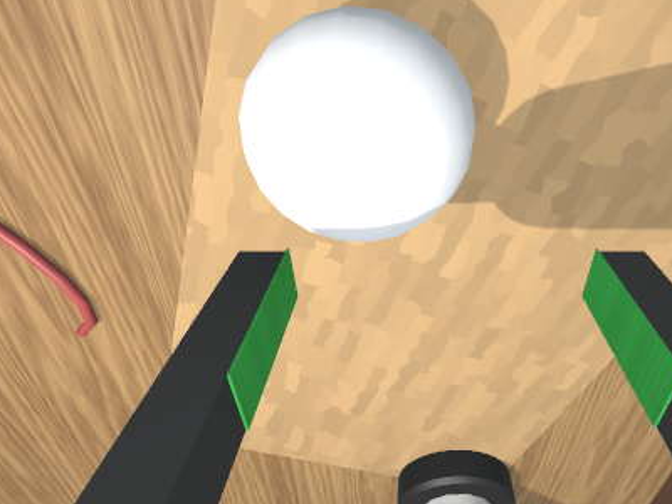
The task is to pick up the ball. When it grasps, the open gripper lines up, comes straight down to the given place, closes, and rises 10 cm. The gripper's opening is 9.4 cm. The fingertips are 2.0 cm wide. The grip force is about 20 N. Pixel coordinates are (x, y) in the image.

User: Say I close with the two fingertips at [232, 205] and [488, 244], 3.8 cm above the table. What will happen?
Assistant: It slips out as the fingers close.
